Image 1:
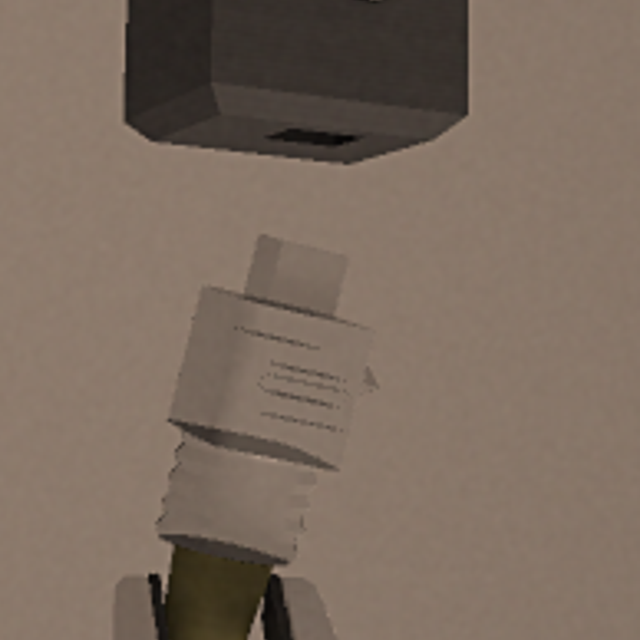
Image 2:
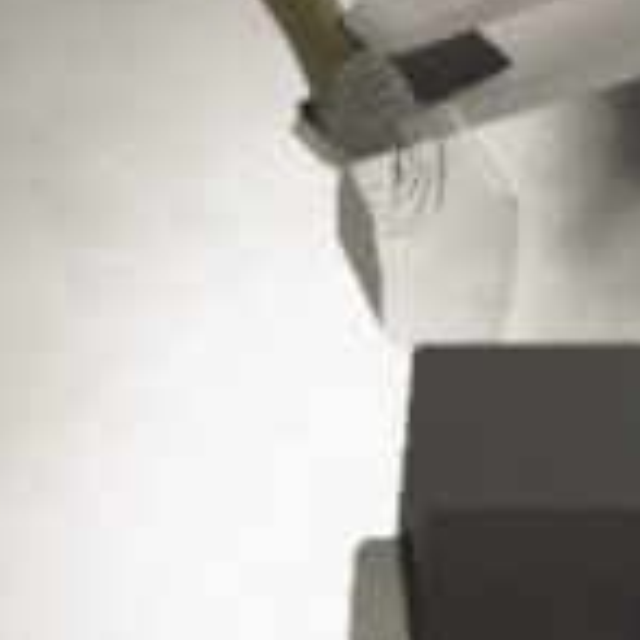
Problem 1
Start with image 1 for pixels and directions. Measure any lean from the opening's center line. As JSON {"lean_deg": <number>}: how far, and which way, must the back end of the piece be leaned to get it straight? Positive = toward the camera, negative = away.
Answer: {"lean_deg": 8}
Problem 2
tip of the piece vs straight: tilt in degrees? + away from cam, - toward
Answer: -8°
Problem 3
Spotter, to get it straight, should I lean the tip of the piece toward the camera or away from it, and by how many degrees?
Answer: Away from the camera, 8°
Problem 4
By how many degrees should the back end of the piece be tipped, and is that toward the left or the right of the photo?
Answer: 13°, toward the right.
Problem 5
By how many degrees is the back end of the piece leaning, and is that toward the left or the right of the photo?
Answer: 13°, toward the left.
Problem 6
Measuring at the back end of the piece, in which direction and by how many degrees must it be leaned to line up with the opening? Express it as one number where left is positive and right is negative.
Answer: -13°
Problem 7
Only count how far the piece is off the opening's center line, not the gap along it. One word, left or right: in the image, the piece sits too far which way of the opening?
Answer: left
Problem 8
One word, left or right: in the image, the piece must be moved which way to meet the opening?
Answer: right
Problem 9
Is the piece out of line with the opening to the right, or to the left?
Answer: left
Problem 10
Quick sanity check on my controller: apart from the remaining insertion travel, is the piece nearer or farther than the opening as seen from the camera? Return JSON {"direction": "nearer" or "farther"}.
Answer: {"direction": "farther"}
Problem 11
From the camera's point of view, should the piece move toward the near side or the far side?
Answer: Toward the near side.
